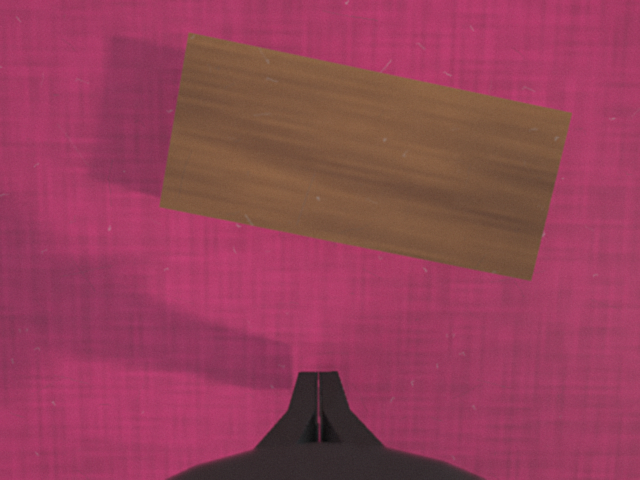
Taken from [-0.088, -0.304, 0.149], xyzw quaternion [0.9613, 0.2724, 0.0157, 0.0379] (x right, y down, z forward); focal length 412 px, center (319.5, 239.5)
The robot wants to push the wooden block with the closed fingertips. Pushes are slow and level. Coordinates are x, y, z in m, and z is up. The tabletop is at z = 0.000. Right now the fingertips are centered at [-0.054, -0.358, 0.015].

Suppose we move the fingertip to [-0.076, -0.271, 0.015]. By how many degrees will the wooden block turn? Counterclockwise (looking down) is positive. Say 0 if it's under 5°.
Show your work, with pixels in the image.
The push goes from [318, 396] to [401, 139].
In the image, it goes mostly up.
The center of mass is at [359, 165].
The push's line passes right of the center of mass.
Pushing up, right of the center of mass, turns it counterclockwise.
Answer: 27
